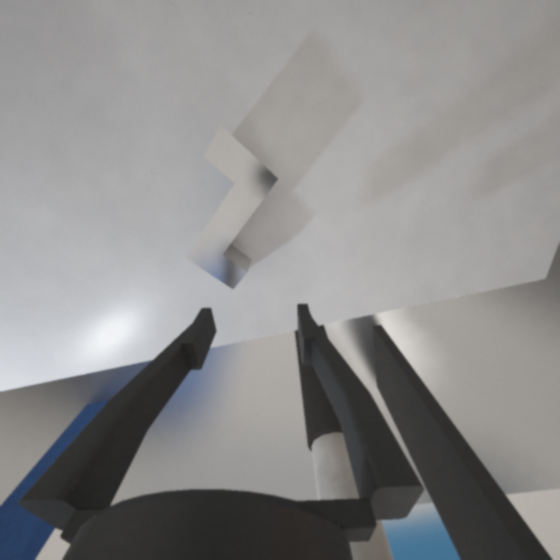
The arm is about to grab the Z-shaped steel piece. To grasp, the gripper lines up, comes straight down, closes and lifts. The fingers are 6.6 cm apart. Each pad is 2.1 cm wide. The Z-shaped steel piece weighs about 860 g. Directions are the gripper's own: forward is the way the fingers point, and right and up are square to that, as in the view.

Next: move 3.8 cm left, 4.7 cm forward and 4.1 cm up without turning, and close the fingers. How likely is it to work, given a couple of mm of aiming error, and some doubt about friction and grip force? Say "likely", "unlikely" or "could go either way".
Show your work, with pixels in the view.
Open fingertips: [178, 253] and [250, 250]
Their height above the table: 1.9 cm
Way in: clear.
The fingers overlap it by 1.4 cm from their tips.
Width at the pads: 4.5 cm
Once gripped, the pads press on it about 20° from head-on.
Weight: about 860 g
Center of mass: [232, 218], 3.5 cm horizontally from the middle of where it's gripped
The pads can hold that.
Answer: likely
